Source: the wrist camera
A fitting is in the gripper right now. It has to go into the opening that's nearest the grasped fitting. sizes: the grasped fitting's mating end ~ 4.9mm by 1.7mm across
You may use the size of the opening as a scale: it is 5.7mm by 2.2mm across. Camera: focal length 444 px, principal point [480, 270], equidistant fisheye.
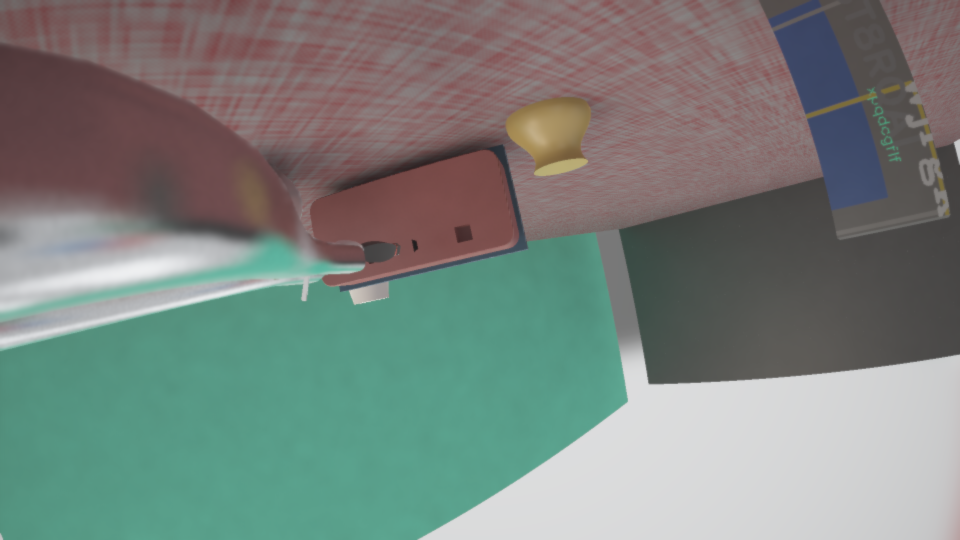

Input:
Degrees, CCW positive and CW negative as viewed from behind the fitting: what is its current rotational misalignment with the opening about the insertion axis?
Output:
-24°
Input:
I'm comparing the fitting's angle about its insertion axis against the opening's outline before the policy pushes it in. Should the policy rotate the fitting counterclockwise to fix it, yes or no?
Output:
Yes.
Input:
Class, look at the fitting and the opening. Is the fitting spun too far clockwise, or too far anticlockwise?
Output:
clockwise
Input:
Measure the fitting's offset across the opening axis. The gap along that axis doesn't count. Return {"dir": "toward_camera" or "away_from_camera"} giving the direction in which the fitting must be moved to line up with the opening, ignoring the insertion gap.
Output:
{"dir": "away_from_camera"}
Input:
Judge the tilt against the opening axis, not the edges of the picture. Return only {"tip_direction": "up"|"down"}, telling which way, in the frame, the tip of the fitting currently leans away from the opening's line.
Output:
{"tip_direction": "up"}
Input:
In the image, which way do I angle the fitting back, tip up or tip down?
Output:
Tip down
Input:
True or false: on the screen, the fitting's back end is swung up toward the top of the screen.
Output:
False
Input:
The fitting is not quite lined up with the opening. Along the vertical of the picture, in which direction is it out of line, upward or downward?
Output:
Downward
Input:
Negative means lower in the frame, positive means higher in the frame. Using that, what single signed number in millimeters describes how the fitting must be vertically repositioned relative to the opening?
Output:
+3 mm
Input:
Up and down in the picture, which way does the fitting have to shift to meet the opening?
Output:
Up
